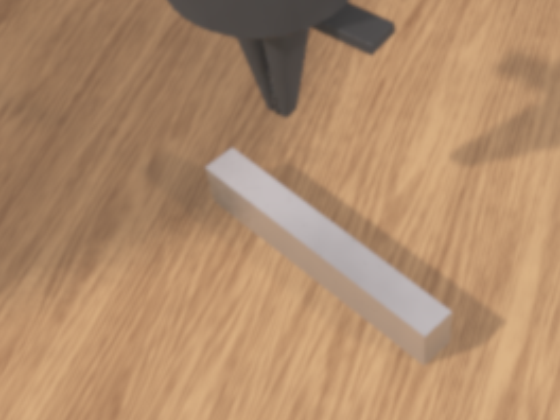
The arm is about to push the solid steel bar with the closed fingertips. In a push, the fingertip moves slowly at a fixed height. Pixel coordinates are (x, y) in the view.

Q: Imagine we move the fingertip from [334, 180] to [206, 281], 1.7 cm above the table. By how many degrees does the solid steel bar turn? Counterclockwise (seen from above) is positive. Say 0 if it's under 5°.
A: 46
